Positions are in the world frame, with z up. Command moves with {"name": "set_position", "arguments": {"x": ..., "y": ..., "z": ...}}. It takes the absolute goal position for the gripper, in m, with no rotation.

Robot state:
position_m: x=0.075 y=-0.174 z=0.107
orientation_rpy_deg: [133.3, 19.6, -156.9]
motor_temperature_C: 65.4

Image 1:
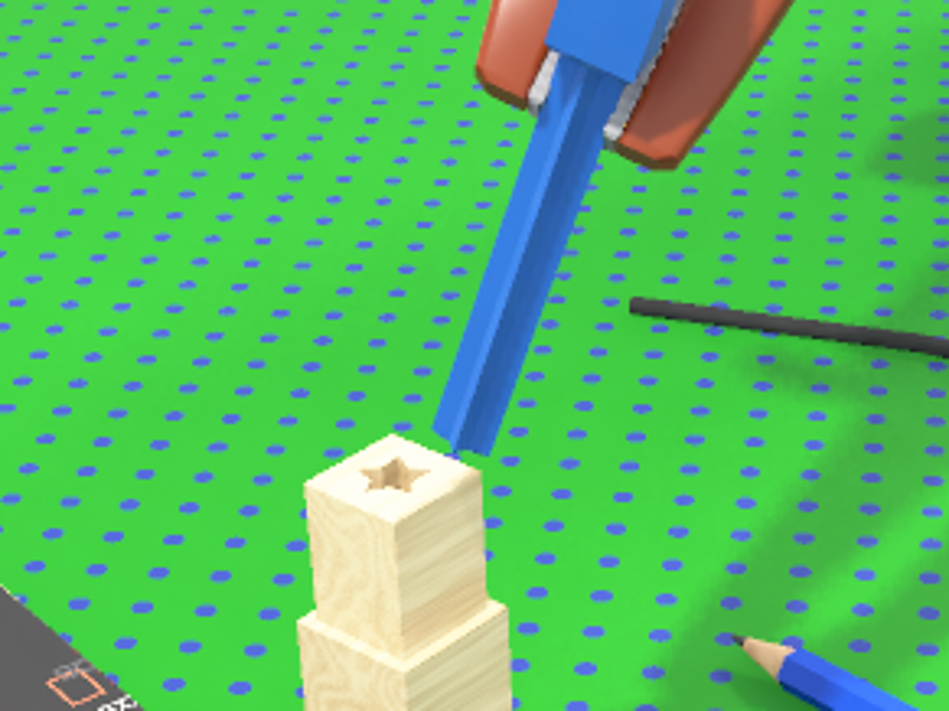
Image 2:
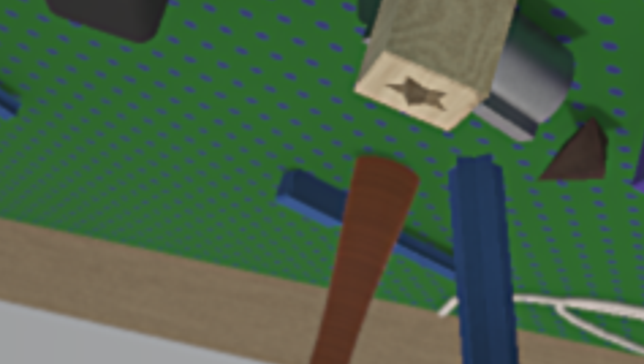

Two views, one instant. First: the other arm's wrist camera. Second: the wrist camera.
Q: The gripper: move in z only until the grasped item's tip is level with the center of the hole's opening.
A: {"name": "set_position", "arguments": {"x": 0.075, "y": -0.174, "z": 0.099}}
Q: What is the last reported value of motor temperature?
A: 65.4 C
